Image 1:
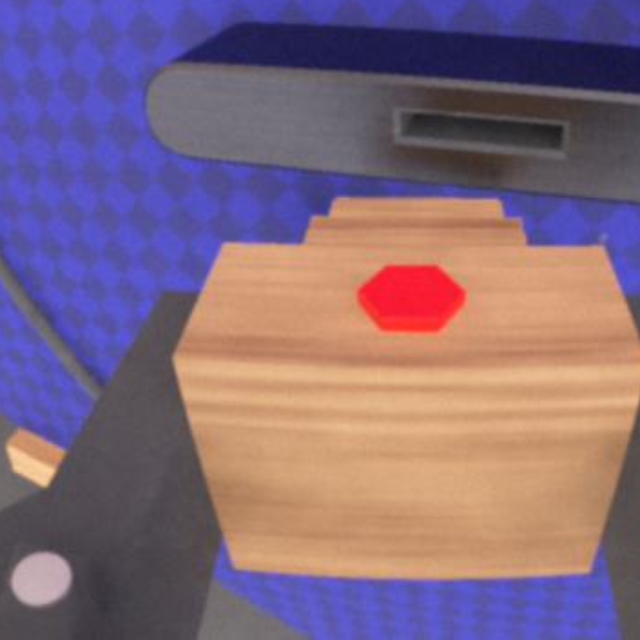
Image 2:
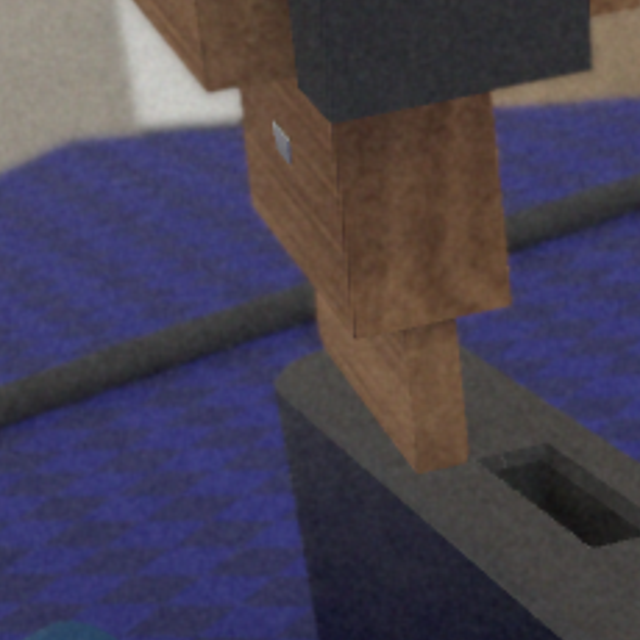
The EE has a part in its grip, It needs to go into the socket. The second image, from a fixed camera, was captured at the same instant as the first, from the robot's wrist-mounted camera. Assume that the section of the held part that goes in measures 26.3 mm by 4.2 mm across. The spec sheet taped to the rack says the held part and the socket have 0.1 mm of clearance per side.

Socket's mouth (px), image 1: (479, 133)
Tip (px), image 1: (416, 209)
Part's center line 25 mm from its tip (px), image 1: (414, 304)
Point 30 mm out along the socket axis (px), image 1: (446, 227)
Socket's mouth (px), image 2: (567, 492)
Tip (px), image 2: (392, 403)
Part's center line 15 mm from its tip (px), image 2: (373, 233)
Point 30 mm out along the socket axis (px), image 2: (507, 125)
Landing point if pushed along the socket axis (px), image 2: (408, 496)
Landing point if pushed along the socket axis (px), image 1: (427, 187)
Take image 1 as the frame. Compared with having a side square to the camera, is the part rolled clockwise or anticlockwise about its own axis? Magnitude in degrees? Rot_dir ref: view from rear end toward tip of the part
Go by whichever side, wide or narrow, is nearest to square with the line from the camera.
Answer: 1° anticlockwise
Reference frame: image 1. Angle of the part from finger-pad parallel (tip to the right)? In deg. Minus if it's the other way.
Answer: 0
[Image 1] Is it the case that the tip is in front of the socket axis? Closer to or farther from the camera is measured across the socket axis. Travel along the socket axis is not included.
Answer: No
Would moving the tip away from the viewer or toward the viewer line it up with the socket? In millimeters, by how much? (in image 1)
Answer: 13 mm toward
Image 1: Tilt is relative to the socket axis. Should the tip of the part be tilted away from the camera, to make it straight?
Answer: No
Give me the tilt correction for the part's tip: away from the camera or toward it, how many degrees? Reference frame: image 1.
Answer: Toward the camera, 4°
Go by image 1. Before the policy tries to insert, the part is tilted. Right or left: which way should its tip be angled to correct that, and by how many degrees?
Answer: Right, 11 degrees
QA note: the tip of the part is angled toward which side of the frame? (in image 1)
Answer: Left
